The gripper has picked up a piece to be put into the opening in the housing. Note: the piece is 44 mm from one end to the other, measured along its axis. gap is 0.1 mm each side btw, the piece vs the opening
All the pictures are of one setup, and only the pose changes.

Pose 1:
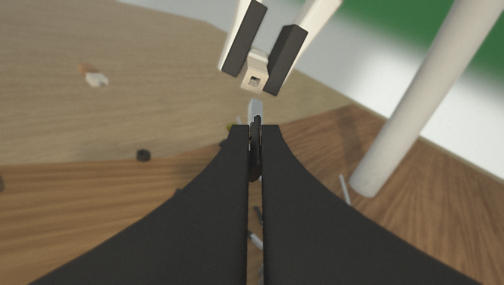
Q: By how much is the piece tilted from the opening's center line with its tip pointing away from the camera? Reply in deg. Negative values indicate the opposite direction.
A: 2

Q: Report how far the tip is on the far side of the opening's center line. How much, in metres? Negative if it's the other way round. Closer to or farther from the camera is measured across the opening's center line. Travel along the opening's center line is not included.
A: -0.0015

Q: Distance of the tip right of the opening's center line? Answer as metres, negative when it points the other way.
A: -0.0009

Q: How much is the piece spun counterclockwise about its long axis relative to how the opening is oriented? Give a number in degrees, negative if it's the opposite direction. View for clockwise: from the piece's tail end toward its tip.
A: 2

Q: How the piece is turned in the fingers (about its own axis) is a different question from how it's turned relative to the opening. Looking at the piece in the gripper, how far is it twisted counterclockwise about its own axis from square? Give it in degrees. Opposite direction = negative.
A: -21
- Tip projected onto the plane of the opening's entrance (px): x=252, y=79

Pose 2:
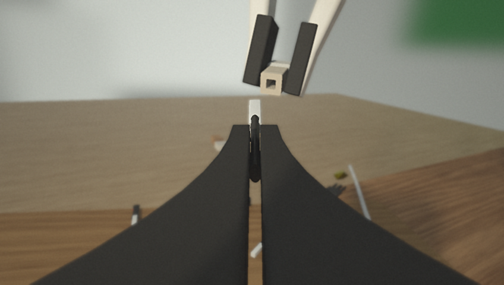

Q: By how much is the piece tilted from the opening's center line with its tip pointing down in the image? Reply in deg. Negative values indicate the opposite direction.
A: -10

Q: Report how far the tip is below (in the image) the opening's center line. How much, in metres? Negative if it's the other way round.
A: 0.0012

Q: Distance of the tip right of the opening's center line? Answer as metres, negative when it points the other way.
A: 0.0000

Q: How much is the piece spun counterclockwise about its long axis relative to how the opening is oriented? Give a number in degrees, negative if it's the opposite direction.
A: 1

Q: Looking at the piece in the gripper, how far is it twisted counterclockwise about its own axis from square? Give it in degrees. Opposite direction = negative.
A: 1
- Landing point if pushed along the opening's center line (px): x=270, y=86

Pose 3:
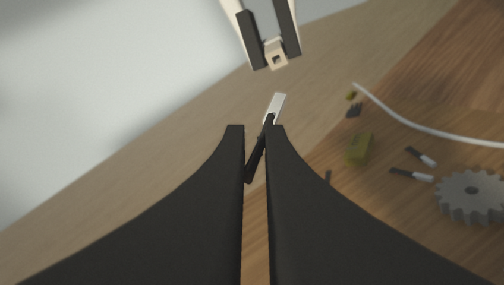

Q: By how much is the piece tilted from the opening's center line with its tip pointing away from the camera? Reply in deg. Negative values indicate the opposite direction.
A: -6

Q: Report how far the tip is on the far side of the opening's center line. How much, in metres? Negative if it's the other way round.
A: -0.0093

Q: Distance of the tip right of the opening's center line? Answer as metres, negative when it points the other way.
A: -0.0008
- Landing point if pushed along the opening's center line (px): x=273, y=45

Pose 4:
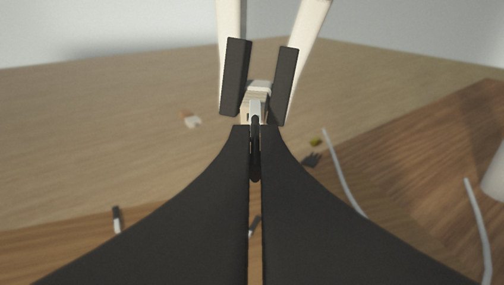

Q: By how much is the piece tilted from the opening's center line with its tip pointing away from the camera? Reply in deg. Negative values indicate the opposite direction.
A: 3

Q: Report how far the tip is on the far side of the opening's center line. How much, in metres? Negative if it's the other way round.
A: -0.0101
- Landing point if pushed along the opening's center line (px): x=256, y=100

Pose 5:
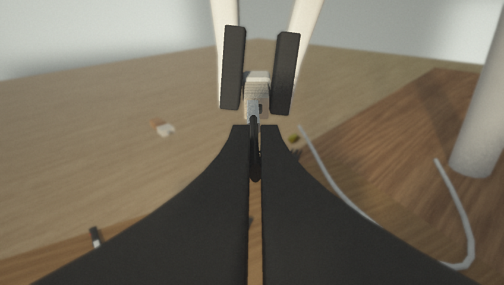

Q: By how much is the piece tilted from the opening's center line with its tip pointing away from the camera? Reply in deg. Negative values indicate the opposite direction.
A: 0

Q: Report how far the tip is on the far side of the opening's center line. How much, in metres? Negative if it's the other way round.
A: -0.0031

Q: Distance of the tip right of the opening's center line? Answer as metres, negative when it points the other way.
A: -0.0018

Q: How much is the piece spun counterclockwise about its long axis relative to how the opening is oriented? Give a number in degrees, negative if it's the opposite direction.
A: 0

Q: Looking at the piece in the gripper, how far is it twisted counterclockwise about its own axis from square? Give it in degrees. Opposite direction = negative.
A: 0
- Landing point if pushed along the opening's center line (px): x=252, y=103

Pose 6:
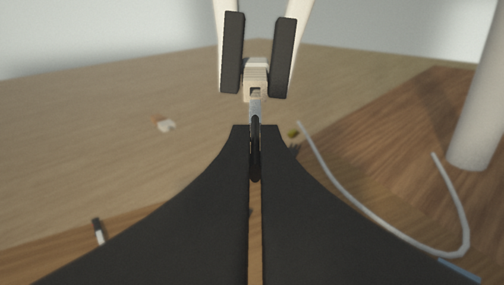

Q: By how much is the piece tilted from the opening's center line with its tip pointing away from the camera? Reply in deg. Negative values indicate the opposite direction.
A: 0

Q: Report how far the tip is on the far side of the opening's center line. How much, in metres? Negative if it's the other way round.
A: 0.0000

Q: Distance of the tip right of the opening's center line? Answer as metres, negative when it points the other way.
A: 0.0000

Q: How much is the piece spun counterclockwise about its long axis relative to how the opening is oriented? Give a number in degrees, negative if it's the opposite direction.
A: 0

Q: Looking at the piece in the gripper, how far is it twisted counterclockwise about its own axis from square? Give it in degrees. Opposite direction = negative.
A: 0
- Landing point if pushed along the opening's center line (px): x=255, y=92

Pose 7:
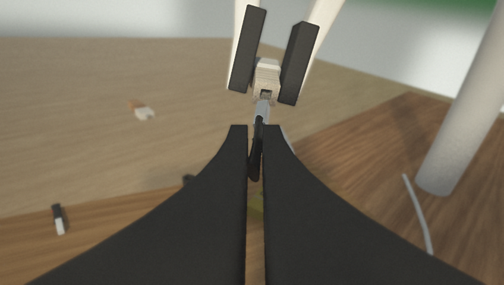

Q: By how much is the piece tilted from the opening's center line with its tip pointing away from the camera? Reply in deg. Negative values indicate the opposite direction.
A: 1

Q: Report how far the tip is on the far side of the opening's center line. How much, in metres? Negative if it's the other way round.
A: 0.0024

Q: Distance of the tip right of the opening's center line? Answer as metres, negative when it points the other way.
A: -0.0012

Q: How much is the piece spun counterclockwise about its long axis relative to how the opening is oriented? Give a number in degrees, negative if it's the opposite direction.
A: 23

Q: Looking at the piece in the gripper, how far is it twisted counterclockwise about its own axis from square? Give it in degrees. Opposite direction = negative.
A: 14
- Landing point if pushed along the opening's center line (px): x=263, y=99

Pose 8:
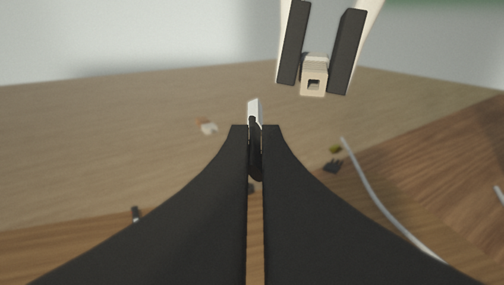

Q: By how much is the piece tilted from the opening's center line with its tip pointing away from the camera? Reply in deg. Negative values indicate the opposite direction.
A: -2

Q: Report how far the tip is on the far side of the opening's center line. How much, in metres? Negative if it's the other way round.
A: 0.0086

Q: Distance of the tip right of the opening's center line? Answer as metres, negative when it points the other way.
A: -0.0244

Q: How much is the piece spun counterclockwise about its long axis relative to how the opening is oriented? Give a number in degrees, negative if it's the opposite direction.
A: 26

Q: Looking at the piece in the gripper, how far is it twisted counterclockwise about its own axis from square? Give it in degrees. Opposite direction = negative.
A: 26
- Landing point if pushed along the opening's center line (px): x=259, y=92
